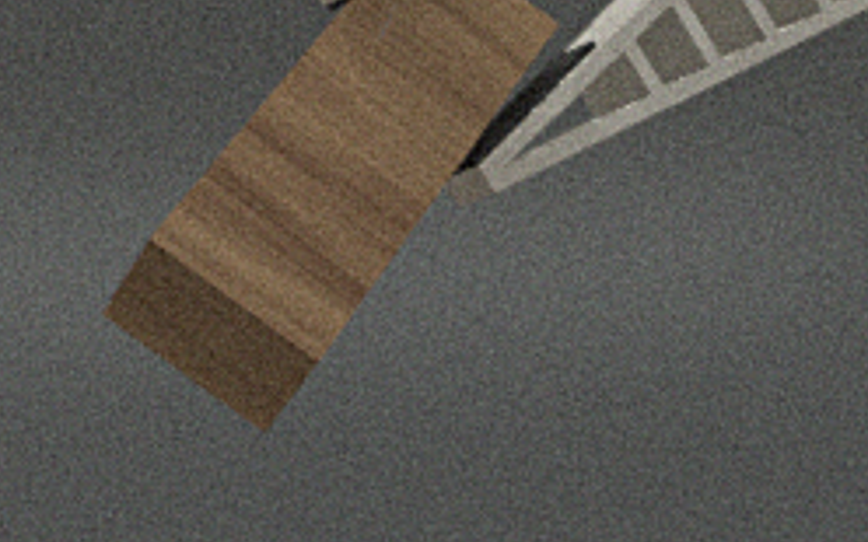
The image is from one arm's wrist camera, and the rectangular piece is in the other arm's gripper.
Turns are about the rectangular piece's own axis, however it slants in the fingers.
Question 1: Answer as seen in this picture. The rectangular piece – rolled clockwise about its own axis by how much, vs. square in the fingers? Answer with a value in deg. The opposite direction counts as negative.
-22.1

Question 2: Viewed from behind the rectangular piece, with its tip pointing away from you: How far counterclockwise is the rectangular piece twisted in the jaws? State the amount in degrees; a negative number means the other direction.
-22.1

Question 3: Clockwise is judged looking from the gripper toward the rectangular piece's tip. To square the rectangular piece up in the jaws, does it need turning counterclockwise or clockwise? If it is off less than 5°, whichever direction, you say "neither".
Counterclockwise

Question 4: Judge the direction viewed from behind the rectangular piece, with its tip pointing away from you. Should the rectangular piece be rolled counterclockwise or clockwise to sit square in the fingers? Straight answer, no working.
Counterclockwise
